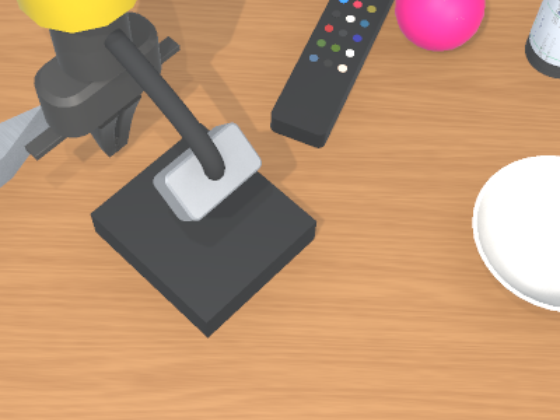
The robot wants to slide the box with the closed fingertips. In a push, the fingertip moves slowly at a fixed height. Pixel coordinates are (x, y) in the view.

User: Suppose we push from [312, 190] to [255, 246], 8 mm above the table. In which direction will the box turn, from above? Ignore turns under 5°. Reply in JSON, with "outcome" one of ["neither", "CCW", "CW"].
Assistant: {"outcome": "CW"}
